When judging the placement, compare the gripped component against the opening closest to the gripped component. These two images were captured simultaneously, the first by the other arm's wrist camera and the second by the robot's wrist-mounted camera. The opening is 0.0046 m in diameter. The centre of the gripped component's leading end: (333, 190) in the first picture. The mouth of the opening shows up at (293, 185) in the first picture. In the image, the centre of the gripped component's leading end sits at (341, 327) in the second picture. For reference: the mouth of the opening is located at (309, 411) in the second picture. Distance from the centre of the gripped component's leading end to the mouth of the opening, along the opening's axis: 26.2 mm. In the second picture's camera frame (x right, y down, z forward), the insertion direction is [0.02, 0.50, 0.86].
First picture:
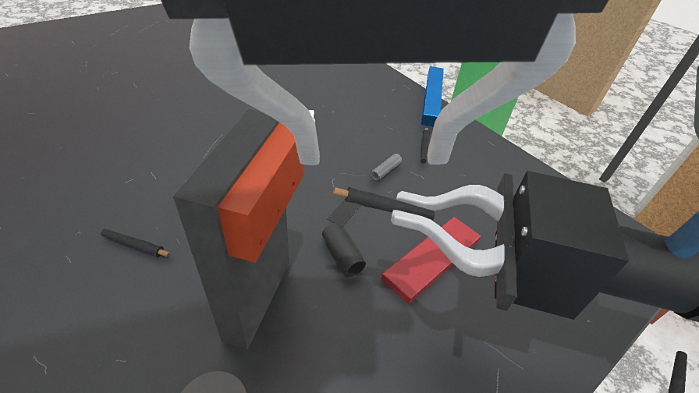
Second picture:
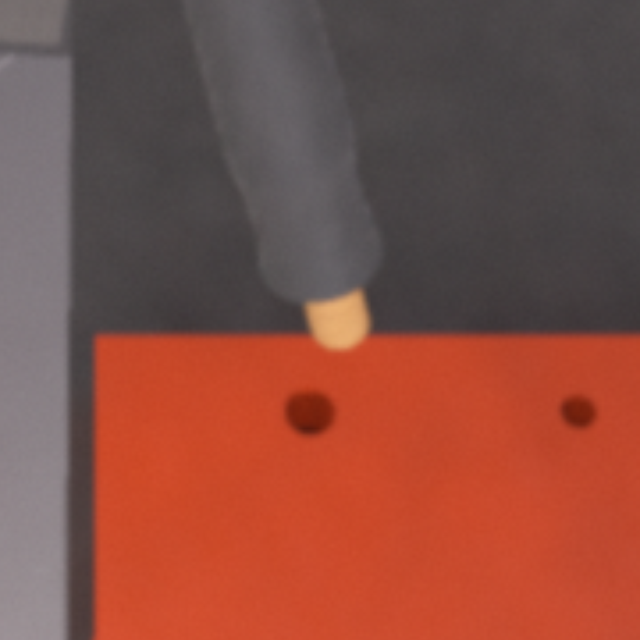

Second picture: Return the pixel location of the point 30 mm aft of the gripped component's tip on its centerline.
(263, 52)
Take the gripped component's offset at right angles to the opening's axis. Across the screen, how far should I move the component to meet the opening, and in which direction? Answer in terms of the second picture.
1.3 mm to the left
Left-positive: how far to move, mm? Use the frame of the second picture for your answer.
1.3 mm
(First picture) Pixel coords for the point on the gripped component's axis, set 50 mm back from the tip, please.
(410, 210)
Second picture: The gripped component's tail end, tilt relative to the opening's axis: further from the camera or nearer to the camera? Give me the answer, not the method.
further
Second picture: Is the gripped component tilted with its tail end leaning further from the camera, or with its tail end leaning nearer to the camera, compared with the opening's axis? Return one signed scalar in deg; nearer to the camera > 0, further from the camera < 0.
-12
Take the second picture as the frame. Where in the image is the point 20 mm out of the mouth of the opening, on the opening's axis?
(326, 312)
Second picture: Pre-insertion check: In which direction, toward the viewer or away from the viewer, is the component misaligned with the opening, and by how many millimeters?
Toward the viewer, 4.1 mm
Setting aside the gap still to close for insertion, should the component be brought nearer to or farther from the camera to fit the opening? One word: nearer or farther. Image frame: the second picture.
farther
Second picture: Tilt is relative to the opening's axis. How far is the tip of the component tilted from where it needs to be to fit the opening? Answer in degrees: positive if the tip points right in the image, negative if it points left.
+17°
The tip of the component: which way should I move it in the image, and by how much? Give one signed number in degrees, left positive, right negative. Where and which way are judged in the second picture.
17°
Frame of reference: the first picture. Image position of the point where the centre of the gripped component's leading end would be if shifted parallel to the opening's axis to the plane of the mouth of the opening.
(292, 180)
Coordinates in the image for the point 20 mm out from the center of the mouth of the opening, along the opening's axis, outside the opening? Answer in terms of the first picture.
(324, 192)
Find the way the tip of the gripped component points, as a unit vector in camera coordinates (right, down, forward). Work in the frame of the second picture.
[0.26, 0.69, 0.68]
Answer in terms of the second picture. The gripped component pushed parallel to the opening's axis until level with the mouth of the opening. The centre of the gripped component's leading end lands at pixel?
(317, 456)
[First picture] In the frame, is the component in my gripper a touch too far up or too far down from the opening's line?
up
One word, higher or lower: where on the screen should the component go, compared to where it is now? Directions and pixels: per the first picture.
lower
